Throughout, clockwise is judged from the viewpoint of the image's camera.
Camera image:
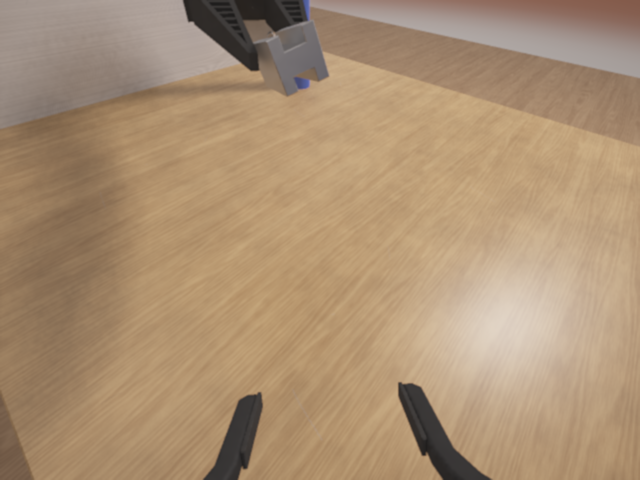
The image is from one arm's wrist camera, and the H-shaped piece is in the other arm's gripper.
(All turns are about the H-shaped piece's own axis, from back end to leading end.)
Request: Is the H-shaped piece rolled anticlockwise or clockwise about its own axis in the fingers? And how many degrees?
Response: Anticlockwise, 18°
